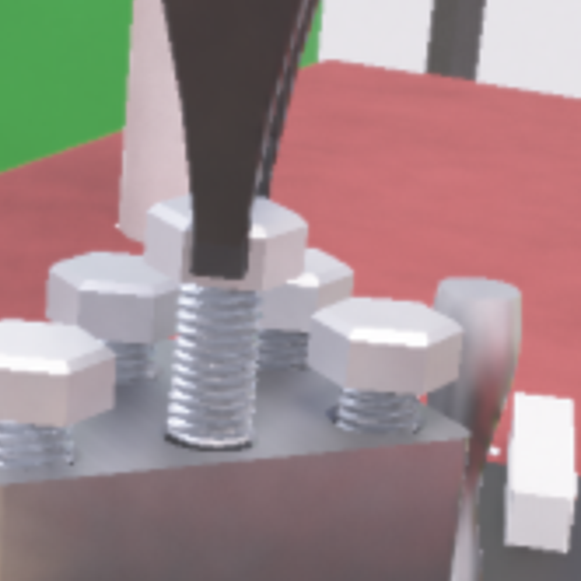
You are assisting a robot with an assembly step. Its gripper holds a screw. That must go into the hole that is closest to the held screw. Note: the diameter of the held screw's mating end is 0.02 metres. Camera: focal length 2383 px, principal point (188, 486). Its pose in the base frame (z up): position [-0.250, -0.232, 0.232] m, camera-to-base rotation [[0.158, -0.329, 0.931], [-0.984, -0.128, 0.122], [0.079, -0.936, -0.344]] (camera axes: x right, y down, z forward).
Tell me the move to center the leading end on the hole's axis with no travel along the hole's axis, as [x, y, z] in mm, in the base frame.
[0.1, 0.0, 0.0]
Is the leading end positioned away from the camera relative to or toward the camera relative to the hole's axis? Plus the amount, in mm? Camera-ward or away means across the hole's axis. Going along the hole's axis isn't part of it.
Hard to tell from this view: somewhere between 5.0 mm toward and 6.0 mm away. I'd look again from closer, or from another side.
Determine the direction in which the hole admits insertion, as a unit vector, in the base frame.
[0.00, 0.00, -1.00]
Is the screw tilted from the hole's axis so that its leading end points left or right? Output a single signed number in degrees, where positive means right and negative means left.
0.0
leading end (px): (209, 433)
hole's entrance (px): (209, 434)
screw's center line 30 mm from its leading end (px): (219, 308)
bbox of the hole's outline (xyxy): [165, 419, 253, 449]
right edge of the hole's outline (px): (253, 438)
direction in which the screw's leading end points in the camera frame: [-0.08, 0.94, 0.34]
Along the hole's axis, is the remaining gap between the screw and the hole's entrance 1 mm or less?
yes
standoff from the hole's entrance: 0.2 mm
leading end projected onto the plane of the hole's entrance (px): (208, 434)
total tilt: 0.1°
